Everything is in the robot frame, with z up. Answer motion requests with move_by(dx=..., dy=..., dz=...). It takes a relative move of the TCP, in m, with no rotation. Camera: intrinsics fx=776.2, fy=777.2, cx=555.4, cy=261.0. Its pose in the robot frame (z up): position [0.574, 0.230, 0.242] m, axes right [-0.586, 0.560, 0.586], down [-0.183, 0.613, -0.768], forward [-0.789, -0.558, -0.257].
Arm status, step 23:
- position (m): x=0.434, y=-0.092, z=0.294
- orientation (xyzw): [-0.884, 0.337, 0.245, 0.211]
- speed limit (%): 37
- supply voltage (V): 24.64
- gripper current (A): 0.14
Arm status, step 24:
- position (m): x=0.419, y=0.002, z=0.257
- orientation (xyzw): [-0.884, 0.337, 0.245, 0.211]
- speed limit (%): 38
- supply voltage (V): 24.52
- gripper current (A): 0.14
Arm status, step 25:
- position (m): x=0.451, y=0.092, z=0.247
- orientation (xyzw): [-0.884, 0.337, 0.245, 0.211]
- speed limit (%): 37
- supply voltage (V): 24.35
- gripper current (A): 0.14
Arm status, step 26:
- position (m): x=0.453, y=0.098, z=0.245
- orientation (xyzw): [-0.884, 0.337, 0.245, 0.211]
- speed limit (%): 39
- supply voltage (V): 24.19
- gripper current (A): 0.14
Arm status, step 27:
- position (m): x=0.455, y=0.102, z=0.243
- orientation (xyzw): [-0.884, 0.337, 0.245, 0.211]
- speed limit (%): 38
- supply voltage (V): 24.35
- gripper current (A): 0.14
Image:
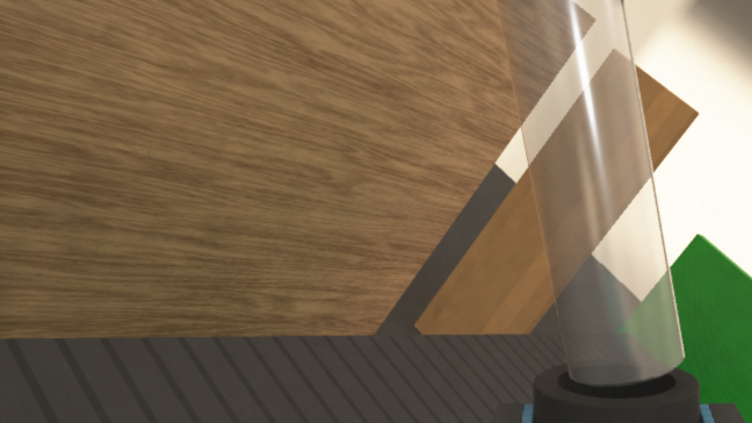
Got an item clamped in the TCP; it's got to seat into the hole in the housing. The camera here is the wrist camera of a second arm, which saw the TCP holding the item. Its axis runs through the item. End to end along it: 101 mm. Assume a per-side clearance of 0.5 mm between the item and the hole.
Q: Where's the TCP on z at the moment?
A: 0.243 m
